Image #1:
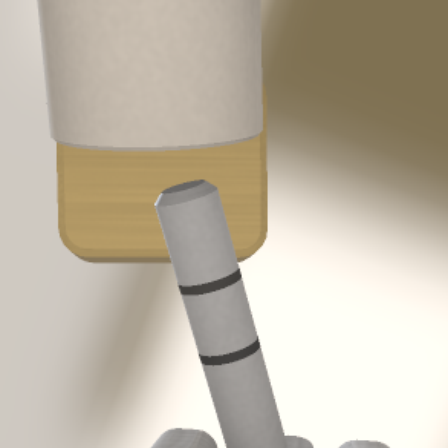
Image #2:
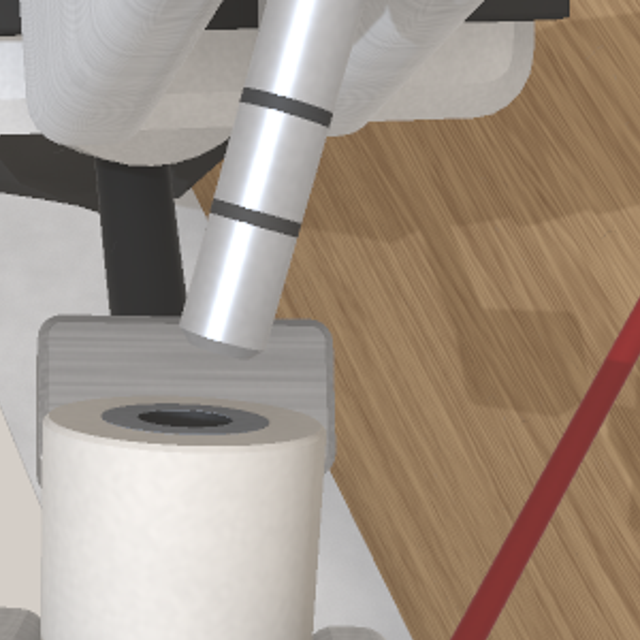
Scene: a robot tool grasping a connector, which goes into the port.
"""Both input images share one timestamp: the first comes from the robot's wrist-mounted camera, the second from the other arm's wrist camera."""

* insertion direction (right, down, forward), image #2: [-0.04, 0.95, 0.30]
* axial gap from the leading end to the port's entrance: 5 mm
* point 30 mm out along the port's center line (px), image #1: (174, 423)
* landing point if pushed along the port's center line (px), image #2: (215, 417)
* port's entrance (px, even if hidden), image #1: (157, 135)
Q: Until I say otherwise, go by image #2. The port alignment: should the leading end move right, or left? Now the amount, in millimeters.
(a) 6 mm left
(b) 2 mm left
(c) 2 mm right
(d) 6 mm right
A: b
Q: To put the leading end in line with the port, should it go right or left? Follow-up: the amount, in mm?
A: left, 2 mm
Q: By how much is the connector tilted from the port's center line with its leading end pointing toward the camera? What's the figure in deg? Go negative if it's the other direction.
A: 1.9
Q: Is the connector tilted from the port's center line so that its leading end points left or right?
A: left
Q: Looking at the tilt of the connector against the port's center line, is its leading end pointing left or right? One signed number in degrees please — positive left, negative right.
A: 13.1
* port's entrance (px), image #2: (185, 418)
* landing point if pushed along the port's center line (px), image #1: (180, 136)
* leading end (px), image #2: (218, 350)
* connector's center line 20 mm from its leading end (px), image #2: (298, 63)
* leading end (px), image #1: (183, 186)
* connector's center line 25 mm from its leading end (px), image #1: (249, 418)
